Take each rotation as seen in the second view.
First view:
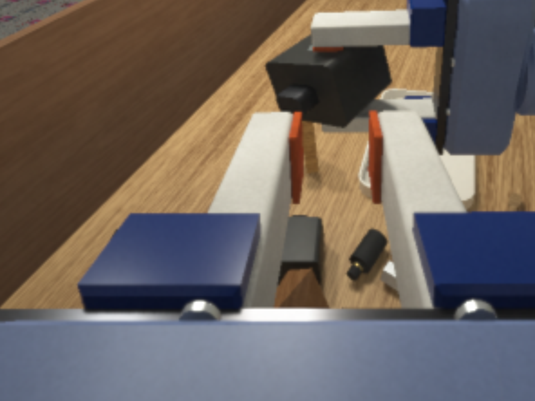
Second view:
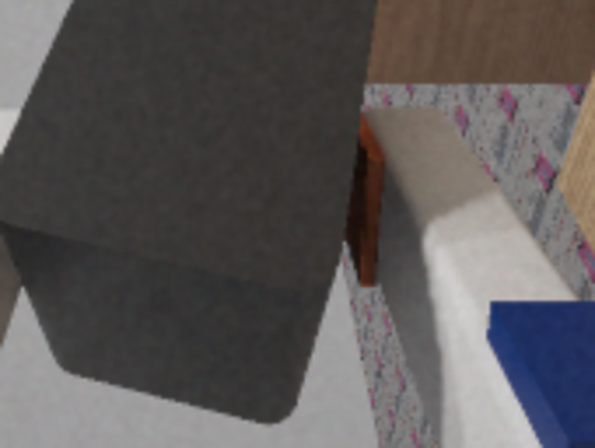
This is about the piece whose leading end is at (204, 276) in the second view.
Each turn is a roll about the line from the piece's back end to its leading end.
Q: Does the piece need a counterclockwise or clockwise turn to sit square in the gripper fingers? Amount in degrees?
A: 14.1° counterclockwise
